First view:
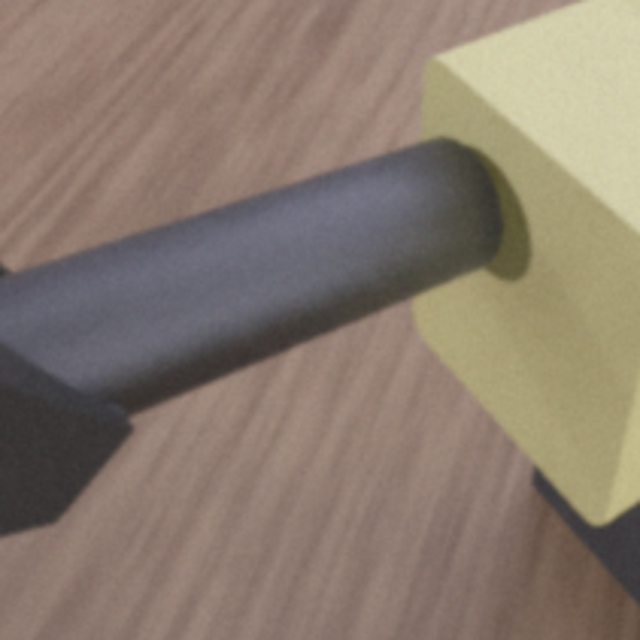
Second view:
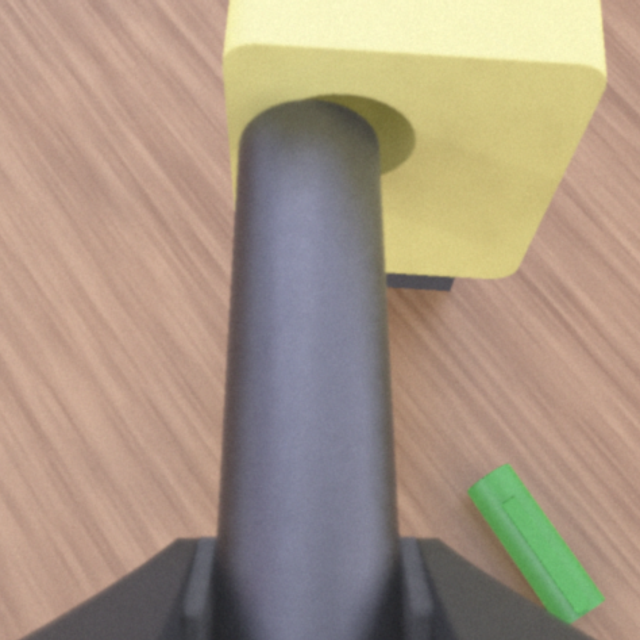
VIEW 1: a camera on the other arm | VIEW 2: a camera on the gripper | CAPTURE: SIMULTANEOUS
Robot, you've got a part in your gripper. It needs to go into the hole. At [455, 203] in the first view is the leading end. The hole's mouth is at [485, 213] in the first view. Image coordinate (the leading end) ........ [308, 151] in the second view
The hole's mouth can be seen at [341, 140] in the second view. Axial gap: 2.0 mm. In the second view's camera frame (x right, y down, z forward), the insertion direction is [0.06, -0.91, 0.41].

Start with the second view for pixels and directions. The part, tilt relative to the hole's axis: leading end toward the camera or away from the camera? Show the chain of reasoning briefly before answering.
If it were straight, the part would be seen about 56° from end-on
It's seen about 47° from end-on
Its rear end leans 56 - 47 = 9° toward the camera, so its leading end points away from the camera
Answer: away
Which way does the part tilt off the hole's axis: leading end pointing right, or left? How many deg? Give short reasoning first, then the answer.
Leading end at [308, 151]
50 mm back along its center line: [308, 427]
If it were straight, that would be at [288, 448]
The difference has a component of 18.7 px right
At about 7.24 px/mm, that's 18.7 / 7.24 = 2.6 mm
Its rear end leans asin(2.6 / 50) = 3° that way, so its leading end points left
Answer: 3 degrees left
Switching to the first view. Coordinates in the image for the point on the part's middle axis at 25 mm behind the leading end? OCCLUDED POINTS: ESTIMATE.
[329, 250]
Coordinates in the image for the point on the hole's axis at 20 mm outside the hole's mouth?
[381, 262]
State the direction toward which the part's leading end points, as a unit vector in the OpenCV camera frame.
[0.73, -0.26, 0.63]
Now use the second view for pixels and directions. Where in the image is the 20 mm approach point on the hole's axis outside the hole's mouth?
[335, 248]
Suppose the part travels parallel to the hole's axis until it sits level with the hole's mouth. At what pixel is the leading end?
[309, 141]
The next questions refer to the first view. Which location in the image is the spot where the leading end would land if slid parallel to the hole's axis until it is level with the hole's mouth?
[465, 199]
